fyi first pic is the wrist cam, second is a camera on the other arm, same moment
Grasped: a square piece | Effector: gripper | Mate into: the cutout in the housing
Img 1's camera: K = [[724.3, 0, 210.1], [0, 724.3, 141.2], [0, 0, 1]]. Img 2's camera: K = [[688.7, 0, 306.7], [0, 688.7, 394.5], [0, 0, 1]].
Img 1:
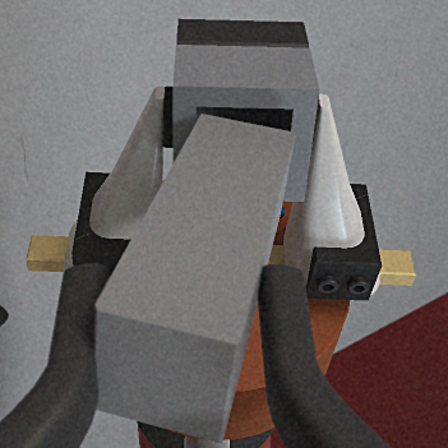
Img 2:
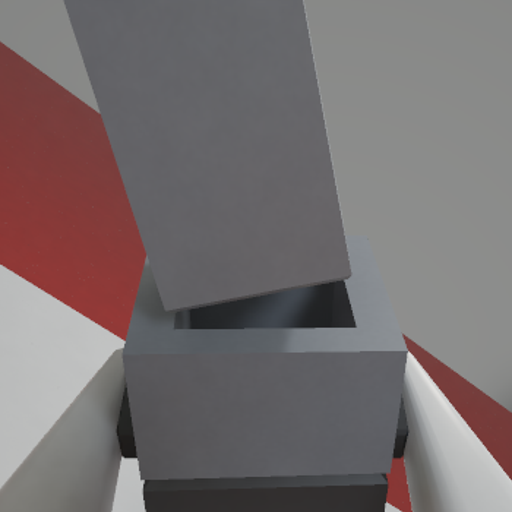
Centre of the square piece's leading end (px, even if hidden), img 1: (242, 163)
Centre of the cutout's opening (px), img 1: (242, 147)
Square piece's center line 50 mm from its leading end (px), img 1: (180, 324)
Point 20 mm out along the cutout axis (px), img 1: (246, 210)
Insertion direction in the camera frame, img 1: [0.00, -0.58, 0.81]
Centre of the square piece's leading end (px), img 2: (263, 265)
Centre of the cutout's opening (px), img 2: (263, 285)
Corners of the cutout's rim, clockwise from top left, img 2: (185, 250), (336, 249), (356, 327), (173, 329)
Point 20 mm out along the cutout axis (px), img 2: (263, 108)
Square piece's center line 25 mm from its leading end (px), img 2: (204, 21)
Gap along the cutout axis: 3.4 mm
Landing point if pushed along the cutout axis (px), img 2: (263, 292)
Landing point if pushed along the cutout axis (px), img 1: (241, 153)
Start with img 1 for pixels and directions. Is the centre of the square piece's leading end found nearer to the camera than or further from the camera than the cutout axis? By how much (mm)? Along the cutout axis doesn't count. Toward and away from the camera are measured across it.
Further, 1.7 mm
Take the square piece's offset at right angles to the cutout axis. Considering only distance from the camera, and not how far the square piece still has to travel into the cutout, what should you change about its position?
Move it closer to the camera
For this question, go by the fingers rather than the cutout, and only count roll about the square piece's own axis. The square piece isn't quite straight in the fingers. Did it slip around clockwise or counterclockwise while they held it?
It slipped around clockwise, 5 degrees.
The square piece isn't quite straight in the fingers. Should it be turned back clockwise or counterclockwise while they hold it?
It should be turned back counterclockwise, 5 degrees.
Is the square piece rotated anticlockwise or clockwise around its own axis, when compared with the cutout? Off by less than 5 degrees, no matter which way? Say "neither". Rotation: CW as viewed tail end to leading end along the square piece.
neither
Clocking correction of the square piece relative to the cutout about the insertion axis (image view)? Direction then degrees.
CCW 4 deg
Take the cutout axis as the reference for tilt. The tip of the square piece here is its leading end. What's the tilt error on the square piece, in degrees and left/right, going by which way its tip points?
12° right
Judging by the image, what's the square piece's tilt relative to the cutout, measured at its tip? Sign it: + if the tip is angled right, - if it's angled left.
12°
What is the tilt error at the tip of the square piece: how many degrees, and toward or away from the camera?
9° away from the camera
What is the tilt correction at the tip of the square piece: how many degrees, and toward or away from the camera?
9° toward the camera
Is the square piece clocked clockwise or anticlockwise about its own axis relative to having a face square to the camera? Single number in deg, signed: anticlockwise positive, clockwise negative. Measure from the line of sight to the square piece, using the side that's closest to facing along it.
11
